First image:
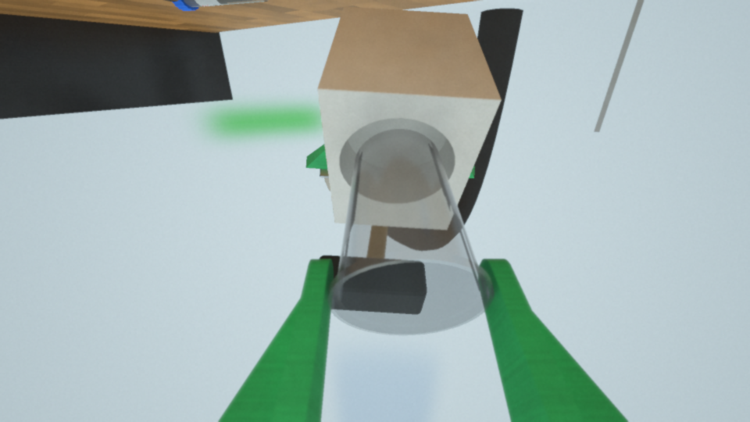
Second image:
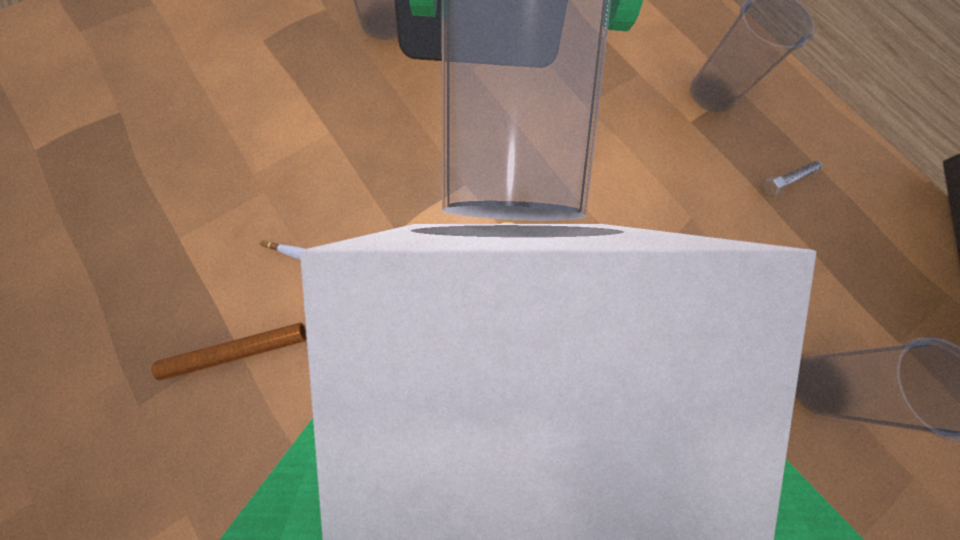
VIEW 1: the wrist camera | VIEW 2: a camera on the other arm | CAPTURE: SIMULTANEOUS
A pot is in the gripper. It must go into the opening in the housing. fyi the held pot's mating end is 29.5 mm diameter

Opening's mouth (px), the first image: [396, 167]
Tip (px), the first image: [397, 166]
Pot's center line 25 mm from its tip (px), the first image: [401, 221]
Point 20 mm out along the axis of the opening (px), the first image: [396, 211]
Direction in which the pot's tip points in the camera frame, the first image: [0.00, -0.73, 0.69]
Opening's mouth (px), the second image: [514, 229]
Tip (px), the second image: [513, 214]
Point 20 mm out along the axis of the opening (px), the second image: [516, 125]
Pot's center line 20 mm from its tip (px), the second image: [518, 115]
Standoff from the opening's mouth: 3.0 mm
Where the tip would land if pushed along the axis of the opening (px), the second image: [512, 228]
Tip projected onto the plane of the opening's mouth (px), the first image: [397, 160]

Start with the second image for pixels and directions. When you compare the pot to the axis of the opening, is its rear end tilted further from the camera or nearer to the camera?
Further

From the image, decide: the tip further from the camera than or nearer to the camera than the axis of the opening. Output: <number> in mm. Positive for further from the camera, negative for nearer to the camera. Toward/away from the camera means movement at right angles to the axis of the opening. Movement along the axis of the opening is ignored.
3.2

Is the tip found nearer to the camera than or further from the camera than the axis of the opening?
Further

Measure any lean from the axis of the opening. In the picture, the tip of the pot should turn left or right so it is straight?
right
